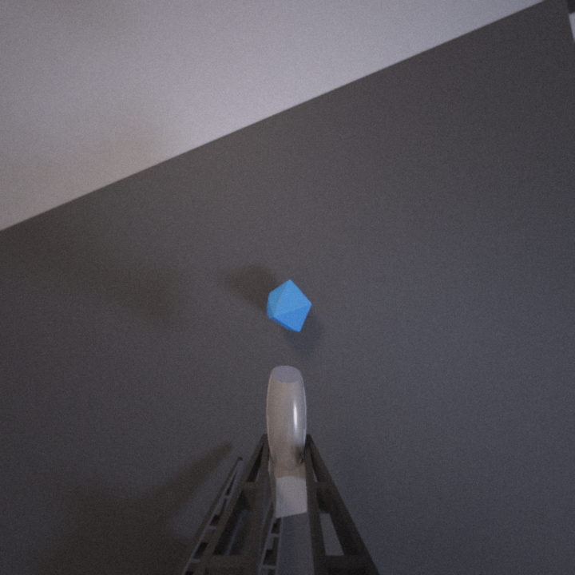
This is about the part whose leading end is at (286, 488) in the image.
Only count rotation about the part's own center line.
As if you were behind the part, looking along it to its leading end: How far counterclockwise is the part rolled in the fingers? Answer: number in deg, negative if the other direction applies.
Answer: 11
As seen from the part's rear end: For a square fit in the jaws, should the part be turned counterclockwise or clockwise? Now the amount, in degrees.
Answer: 11° clockwise
